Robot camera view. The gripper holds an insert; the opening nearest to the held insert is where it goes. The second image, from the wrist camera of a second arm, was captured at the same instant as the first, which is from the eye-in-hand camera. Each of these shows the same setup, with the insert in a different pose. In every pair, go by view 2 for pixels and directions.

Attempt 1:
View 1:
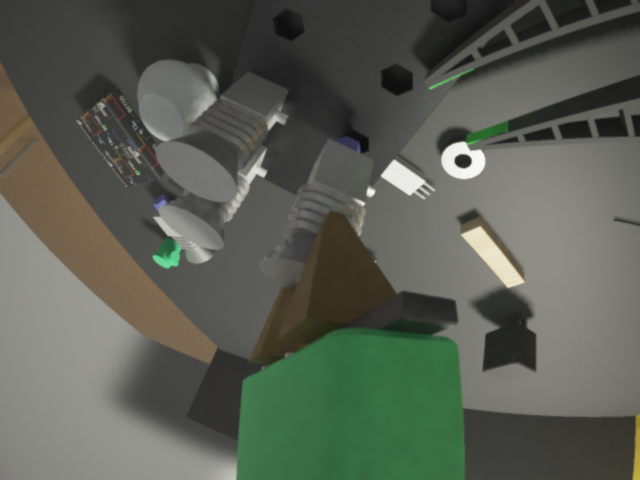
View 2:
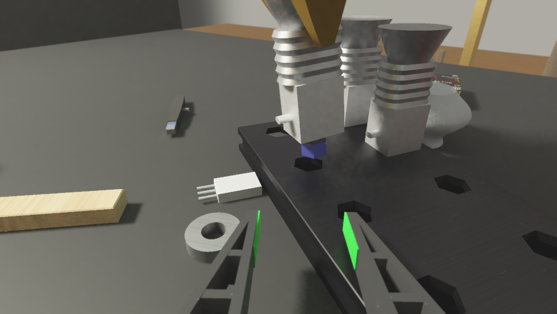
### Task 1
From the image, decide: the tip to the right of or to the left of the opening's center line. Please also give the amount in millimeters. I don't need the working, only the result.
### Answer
Right, 3.0 mm
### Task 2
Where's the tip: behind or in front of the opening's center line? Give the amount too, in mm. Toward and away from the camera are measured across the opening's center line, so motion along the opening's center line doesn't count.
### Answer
Behind, 1.5 mm
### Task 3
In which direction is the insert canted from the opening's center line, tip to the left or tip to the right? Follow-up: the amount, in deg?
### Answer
Right, 6°
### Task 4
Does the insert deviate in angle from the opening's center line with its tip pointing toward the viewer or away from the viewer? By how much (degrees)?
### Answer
0°
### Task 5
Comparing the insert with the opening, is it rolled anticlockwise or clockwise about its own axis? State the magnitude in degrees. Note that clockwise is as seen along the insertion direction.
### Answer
0°
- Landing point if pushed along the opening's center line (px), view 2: [313, 162]
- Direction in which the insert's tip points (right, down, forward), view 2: [0.10, 0.88, 0.47]

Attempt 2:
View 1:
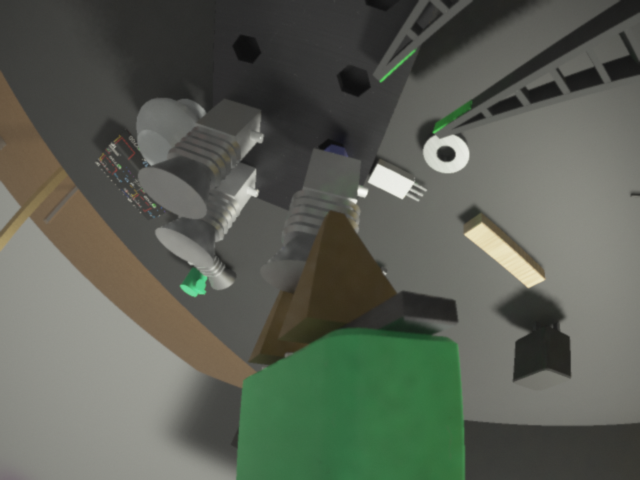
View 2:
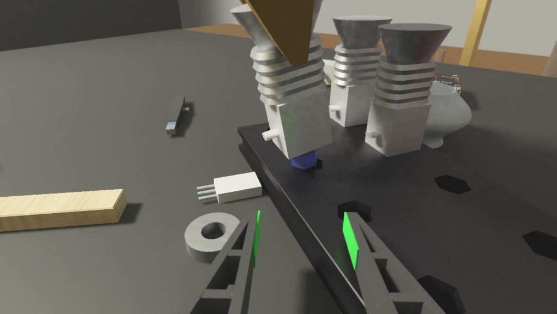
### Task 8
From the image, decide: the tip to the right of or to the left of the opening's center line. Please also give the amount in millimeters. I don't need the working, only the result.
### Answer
Left, 2.1 mm
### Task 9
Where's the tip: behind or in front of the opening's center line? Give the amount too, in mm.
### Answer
In front, 1.0 mm
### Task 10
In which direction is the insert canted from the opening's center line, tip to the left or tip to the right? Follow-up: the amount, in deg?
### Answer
Right, 10°
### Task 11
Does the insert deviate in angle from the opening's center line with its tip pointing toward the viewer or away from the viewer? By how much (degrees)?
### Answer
Away, 6°
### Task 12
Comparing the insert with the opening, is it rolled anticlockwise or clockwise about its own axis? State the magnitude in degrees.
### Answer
0°
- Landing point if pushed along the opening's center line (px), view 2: [304, 164]
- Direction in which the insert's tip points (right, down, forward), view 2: [0.17, 0.82, 0.55]
